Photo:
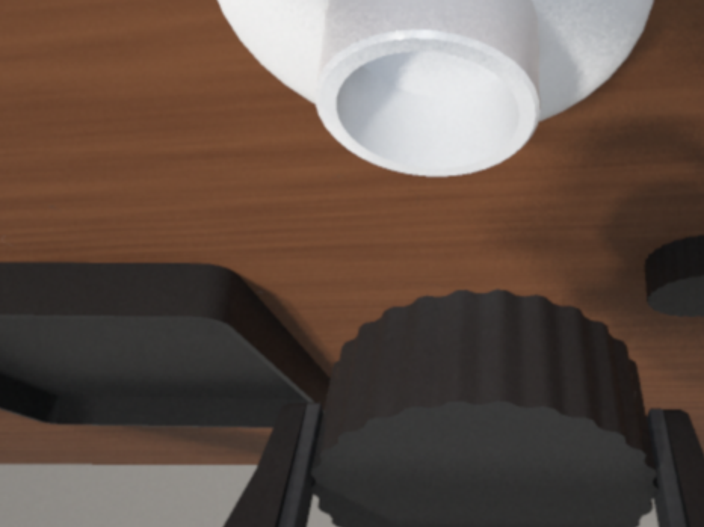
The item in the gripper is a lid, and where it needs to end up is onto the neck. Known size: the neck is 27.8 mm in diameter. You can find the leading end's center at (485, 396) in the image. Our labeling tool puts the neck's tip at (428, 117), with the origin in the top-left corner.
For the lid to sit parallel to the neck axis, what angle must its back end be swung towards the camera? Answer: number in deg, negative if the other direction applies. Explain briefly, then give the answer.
If it were straight, the lid would be seen about 76° from end-on
It's seen about 54° from end-on
Its back end leans 76 - 54 = 22° nearer to the camera, so its leading end points further from the camera
Answer: -22
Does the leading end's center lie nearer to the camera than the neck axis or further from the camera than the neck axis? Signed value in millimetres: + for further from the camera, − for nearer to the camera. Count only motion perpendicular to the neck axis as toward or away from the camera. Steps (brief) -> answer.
Leading end at (485, 396), neck at (428, 117)
Gap along the axis ≈ 34.8 mm
Pushed straight on, it lands at (489, 131)
Its miss has a component of 11.7 px further from the camera
Scale that way ≈ 4.9 px/mm
Offset = 11.7 / 4.9 = 2.4 mm
Answer: 2.4
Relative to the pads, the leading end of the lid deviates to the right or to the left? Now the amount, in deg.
0 deg
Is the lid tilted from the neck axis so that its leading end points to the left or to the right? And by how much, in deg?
Right, 1 deg
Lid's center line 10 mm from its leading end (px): (483, 477)
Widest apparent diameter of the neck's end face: 216 px
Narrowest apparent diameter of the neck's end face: 136 px
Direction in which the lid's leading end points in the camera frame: [0.02, -0.74, 0.67]
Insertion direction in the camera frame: [0.02, -0.94, 0.34]
